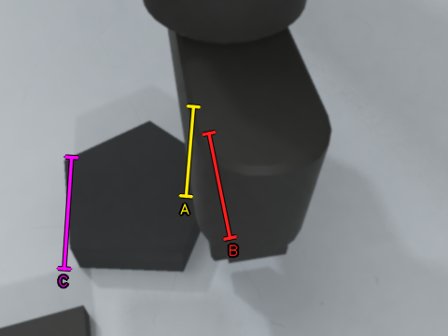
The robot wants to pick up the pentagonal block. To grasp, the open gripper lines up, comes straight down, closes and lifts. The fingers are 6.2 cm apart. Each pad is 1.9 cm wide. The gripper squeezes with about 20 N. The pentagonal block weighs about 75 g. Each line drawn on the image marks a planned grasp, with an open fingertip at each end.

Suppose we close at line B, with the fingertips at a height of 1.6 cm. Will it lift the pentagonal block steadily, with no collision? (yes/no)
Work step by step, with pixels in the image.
Open fingertips: (208, 133) and (230, 238)
Way in: clear.
The fingers overlap it by 0.5 cm from their tips.
They only catch its edge, so the first finger pushes it aside.
Answer: no
